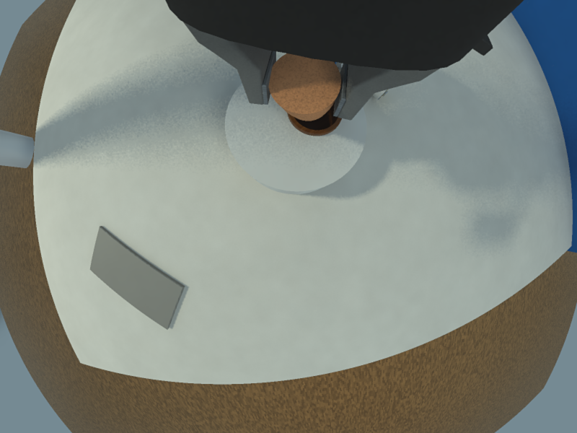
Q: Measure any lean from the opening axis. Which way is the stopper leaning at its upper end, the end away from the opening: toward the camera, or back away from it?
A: Toward the camera
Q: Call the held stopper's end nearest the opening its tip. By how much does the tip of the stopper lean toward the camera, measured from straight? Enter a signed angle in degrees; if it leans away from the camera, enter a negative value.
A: -13°
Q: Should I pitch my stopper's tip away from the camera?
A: No.
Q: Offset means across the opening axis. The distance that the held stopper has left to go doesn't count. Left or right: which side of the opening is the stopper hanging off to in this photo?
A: left
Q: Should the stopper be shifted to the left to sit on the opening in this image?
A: No
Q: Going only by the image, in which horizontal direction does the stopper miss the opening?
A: Leftward
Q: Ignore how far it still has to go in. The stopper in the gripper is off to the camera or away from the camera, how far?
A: To the camera, 2.0 mm.
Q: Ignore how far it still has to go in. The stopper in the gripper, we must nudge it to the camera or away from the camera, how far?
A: Away from the camera, 2.0 mm.
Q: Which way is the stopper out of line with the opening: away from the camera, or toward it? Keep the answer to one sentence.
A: It is out of line toward the camera.
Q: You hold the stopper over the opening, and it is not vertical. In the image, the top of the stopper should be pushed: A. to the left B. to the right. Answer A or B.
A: B
